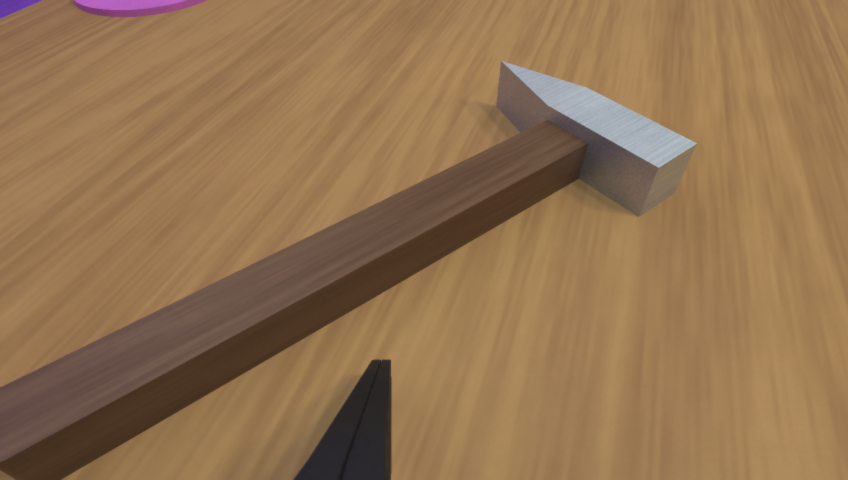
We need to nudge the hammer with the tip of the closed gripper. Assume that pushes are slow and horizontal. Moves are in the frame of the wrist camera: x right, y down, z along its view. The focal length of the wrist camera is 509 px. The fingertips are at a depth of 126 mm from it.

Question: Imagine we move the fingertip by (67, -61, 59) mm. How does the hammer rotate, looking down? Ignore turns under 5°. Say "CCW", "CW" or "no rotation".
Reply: no rotation

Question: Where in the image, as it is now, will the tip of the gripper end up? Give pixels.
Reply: (580, 163)
